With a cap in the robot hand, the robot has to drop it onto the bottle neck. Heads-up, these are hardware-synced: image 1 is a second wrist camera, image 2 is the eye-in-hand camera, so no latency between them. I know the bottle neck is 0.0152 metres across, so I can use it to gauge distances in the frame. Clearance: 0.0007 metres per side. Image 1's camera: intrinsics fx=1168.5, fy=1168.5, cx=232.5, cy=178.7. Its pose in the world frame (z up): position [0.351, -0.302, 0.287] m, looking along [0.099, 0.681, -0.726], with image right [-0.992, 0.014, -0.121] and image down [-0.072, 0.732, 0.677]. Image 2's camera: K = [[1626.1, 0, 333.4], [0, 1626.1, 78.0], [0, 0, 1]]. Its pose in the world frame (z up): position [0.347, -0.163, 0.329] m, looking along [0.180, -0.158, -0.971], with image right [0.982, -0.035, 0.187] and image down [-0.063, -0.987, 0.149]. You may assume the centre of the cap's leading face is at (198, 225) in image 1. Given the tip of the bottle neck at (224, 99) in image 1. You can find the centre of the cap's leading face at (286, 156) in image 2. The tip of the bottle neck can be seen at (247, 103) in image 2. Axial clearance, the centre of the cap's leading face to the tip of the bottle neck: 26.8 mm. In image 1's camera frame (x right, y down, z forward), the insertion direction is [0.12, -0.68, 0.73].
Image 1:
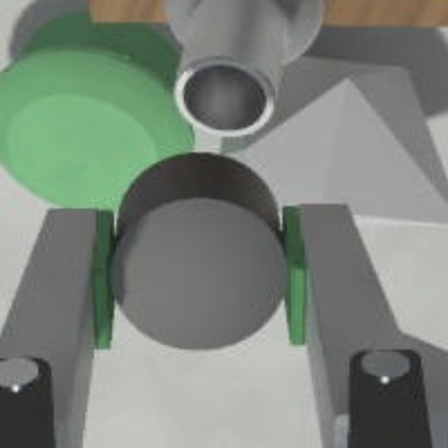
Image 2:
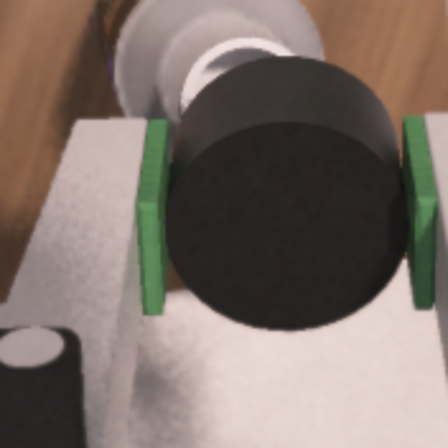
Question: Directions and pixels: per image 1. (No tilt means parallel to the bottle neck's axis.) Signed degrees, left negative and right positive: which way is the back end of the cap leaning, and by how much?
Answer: +6°
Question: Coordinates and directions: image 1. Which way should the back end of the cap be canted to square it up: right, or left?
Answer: It should be canted left.
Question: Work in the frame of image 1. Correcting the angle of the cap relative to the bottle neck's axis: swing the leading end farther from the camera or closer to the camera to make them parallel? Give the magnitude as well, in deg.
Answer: closer, 18°
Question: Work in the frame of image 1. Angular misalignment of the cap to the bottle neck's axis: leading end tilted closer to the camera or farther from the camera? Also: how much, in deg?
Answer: farther, 18°
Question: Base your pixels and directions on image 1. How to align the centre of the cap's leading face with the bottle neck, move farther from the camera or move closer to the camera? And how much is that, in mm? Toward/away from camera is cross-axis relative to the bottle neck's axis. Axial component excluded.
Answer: farther, 0.6 mm
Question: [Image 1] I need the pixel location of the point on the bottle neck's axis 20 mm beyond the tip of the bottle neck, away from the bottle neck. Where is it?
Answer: (205, 192)
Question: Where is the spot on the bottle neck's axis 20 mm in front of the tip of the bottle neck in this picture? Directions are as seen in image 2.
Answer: (275, 136)
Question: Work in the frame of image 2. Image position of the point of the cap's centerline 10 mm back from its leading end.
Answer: (287, 211)
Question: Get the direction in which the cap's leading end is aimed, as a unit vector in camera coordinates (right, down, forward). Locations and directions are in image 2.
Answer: [-0.03, -0.44, 0.90]
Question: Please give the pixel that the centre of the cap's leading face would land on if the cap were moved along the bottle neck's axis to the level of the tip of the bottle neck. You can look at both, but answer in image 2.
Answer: (247, 108)
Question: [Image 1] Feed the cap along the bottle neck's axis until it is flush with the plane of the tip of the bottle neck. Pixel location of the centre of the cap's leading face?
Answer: (224, 95)
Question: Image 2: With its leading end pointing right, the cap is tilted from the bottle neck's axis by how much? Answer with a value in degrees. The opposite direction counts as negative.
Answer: 8
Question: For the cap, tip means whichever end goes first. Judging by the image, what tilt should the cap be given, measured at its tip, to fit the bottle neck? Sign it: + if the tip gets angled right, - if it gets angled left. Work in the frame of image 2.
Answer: -8°
